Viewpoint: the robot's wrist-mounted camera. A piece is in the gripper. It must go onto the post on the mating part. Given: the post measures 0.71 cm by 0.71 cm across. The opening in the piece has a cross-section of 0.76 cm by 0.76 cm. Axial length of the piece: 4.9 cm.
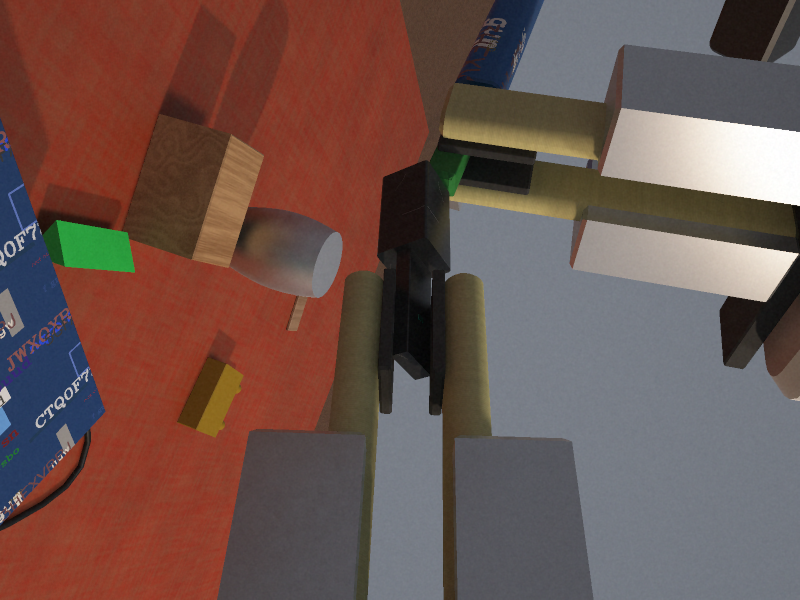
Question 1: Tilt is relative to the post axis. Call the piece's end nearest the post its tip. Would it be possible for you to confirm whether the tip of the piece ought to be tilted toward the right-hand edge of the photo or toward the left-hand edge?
It ought to be tilted toward the right-hand edge.

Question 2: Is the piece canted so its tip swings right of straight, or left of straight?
Left

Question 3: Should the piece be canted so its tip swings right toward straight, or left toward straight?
Right

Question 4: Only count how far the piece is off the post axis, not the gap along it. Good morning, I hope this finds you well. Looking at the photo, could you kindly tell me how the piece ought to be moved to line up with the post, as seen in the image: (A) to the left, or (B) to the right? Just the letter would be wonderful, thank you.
B

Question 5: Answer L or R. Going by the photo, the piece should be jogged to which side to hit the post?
R

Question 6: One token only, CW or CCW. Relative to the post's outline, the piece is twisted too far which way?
CCW

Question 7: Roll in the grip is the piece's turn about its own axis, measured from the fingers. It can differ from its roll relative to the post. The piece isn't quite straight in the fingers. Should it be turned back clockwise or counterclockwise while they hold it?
It should be turned back clockwise, 29 degrees.

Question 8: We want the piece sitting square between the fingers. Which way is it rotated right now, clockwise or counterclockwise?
Right now it's rotated counterclockwise, by 29°.

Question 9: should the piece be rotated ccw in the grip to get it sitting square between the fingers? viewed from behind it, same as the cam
no
